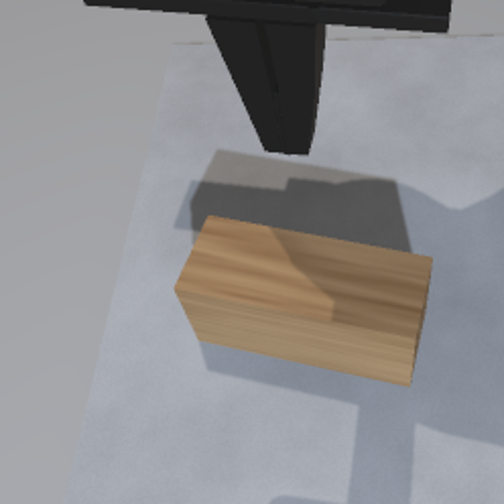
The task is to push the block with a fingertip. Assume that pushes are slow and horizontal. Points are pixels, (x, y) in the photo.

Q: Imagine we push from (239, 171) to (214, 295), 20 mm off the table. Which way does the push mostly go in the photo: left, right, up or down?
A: down

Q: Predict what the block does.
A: It slides, and turns counterclockwise by about 30° (seen from above).
